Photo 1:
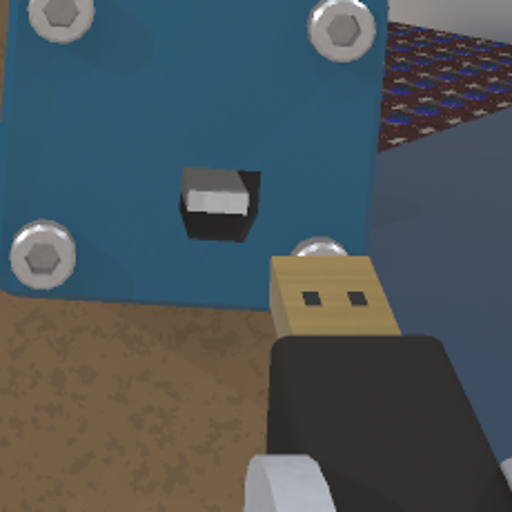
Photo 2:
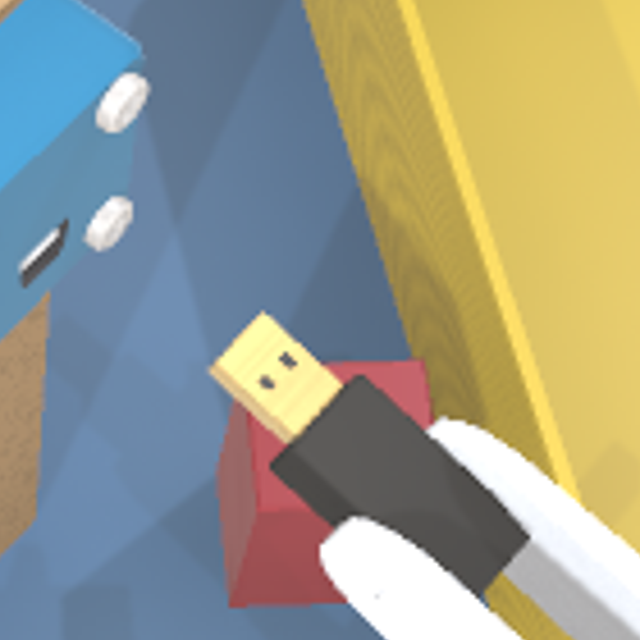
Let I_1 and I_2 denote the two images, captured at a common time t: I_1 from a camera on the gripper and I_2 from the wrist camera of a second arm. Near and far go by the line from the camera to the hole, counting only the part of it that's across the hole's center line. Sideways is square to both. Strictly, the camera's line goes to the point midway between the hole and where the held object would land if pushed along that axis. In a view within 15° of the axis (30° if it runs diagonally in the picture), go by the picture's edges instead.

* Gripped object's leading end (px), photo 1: (316,292)
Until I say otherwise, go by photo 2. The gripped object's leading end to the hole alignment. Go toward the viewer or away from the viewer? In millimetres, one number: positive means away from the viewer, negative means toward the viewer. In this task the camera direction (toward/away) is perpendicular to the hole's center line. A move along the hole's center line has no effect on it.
-0.6
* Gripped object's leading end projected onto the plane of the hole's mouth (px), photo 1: (262,195)
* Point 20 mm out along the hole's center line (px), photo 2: (180,359)
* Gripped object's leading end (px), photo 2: (231,345)
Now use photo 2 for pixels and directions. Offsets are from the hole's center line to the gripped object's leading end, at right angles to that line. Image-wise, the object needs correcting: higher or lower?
Lower
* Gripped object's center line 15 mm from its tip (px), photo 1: (361,431)
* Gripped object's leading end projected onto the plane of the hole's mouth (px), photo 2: (69,223)
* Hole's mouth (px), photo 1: (219,205)
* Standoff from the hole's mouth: 23.5 mm
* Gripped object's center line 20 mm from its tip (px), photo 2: (366,469)
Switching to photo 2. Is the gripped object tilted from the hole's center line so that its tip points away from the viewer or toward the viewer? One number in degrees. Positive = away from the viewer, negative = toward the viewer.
-11
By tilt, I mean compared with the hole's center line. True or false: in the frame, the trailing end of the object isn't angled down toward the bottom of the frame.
False
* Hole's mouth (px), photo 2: (43,255)
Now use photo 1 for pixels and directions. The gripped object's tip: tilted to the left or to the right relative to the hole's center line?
Right
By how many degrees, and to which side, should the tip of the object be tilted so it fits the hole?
7° to the left
